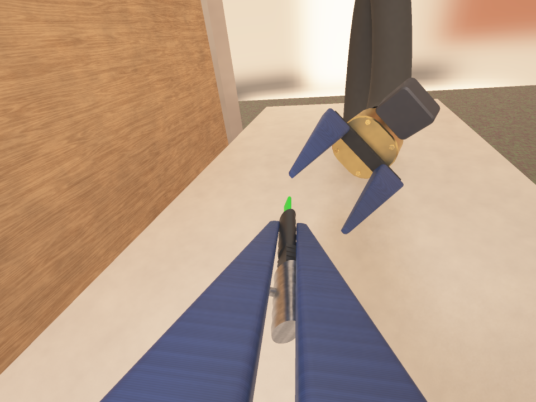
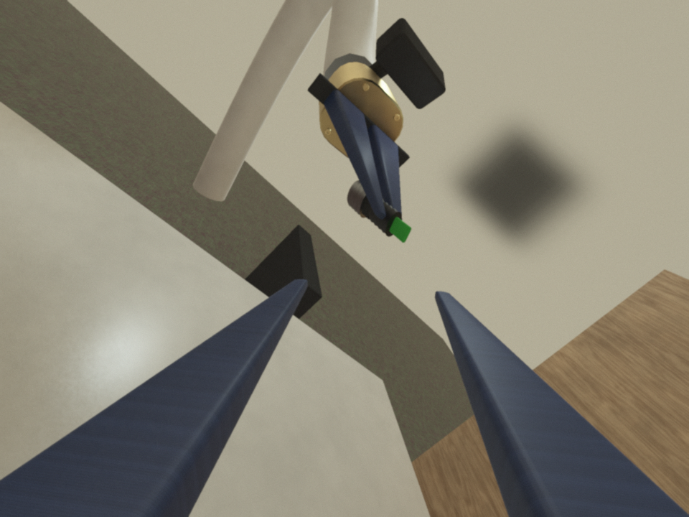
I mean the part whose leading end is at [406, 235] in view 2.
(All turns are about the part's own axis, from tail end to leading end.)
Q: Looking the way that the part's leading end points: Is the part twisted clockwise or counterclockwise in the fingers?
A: Clockwise
